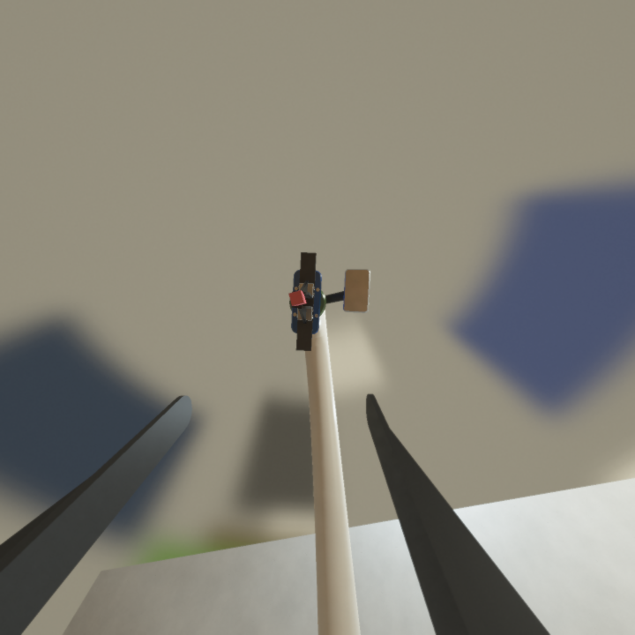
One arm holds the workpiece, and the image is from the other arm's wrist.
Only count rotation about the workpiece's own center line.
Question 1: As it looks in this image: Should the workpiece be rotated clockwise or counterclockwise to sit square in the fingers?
Clockwise
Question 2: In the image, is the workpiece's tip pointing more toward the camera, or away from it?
Toward
